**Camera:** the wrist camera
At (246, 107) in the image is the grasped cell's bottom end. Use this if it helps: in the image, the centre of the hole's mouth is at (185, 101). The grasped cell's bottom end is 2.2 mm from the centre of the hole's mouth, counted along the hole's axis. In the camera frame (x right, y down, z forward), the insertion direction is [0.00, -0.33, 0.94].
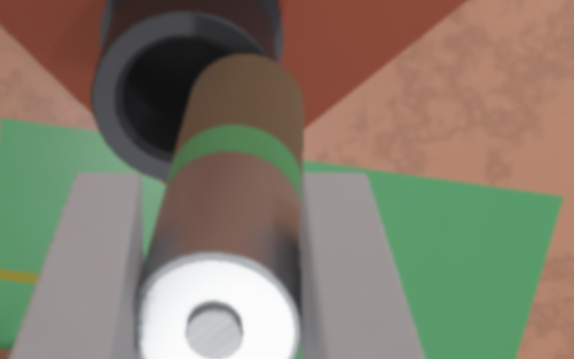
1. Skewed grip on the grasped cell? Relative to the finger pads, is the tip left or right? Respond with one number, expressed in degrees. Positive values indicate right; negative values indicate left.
4

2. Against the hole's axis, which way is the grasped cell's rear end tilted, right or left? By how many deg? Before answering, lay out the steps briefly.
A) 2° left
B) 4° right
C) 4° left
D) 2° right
Tip at (246, 107)
50 mm back along its center line: (226, 246)
If it were straight, that would be at (251, 260)
The difference has a component of 24.8 px left
At about 7.15 px/mm, that's 24.8 / 7.15 = 3.5 mm
Its rear end leans asin(3.5 / 50) = 4° that way, so its tip points right
Final answer: C

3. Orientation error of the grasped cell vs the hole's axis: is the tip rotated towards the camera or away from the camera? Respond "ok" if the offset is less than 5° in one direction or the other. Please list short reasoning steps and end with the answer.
Tip at (246, 107)
50 mm back along its center line: (226, 246)
If it were straight, that would be at (251, 260)
The difference has a component of 13.3 px towards the camera
At about 6.19 px/mm, that's 13.3 / 6.19 = 2.1 mm
Its rear end leans asin(2.1 / 50) = 2° that way, so its tip points away from the camera
Final answer: ok

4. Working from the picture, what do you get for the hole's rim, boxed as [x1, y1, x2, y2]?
[121, 41, 249, 158]

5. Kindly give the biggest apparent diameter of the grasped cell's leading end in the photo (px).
114 px

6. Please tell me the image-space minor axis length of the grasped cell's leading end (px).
105 px

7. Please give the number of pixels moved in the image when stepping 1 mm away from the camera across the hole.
4.9

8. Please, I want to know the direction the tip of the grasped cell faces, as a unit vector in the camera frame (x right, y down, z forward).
[0.07, -0.29, 0.95]

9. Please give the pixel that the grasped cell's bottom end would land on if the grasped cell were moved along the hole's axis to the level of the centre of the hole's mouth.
(246, 101)

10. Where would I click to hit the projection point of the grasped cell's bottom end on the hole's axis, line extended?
(184, 106)
